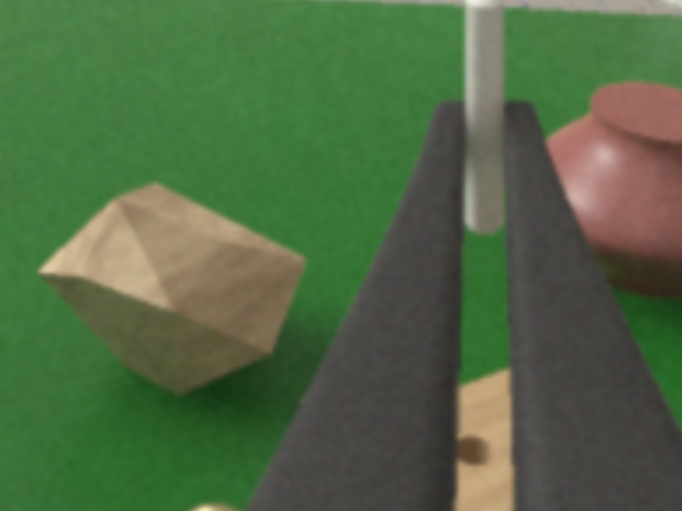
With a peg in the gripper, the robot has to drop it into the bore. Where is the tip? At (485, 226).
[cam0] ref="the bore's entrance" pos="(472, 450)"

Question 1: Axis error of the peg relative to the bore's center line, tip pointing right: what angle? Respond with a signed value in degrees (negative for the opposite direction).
5.8
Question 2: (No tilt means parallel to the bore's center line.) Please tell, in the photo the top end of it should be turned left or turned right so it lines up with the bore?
right
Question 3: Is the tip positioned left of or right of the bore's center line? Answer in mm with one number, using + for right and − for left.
-2
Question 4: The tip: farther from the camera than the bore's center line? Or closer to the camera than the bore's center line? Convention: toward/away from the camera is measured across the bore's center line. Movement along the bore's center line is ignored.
Farther
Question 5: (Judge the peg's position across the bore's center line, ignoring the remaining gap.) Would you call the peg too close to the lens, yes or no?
No
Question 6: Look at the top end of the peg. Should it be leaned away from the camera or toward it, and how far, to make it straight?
Away from the camera, 9.7 degrees
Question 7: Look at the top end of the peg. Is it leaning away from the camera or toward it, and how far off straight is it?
Toward the camera, 9.7 degrees
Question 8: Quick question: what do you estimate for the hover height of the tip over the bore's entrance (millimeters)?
23 mm
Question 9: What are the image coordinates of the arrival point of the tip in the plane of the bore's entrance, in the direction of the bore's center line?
(466, 384)
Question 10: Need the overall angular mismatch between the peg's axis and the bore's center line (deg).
11.3°
